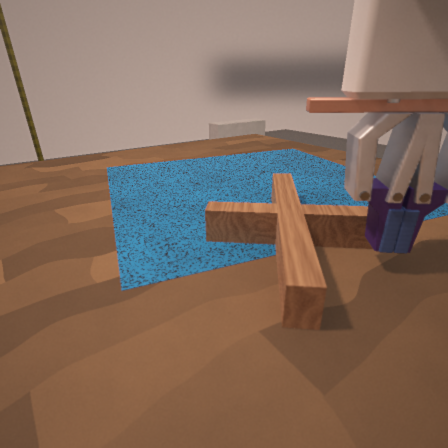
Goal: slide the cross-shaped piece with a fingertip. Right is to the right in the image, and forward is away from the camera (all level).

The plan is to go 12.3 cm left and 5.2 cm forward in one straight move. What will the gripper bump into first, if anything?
The cross-shaped piece
